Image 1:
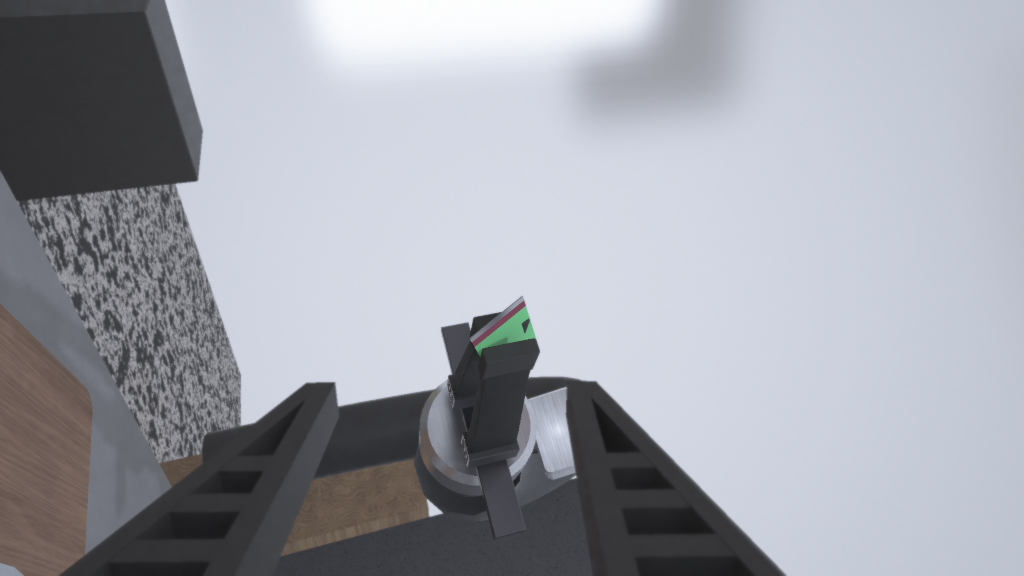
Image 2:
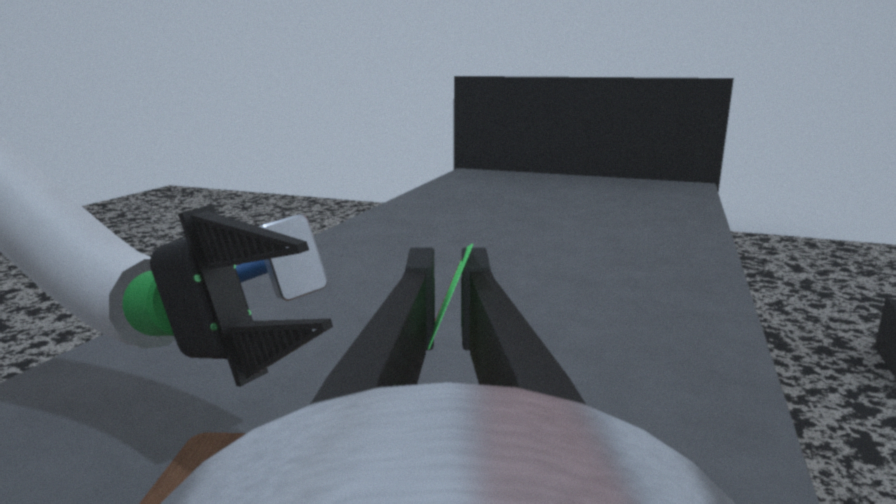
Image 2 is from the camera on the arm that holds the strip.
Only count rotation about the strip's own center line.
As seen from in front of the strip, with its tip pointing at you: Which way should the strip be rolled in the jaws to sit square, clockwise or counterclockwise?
Clockwise
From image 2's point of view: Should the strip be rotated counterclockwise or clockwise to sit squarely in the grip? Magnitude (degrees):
Counterclockwise, 23 degrees
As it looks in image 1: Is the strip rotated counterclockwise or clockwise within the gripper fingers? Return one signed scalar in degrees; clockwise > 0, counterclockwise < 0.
-23
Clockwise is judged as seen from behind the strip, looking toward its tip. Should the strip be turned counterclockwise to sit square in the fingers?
Yes
